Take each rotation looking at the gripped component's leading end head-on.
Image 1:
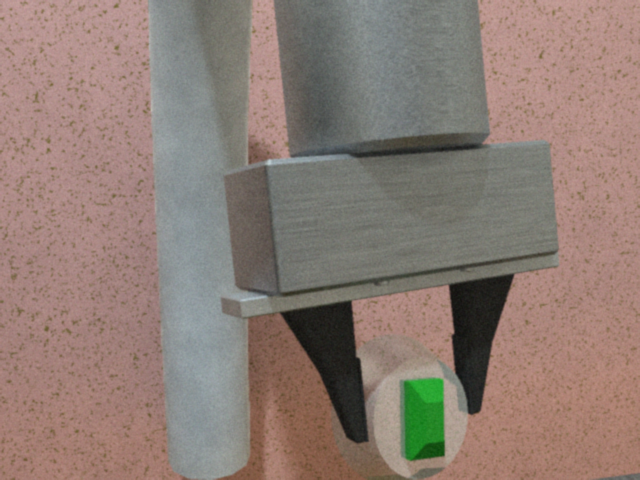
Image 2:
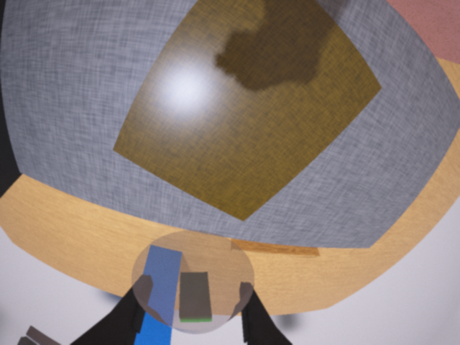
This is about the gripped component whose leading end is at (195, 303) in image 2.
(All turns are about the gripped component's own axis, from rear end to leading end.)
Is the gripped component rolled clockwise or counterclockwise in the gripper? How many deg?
Clockwise, 7°

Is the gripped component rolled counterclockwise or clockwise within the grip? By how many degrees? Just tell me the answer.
Clockwise, 7°
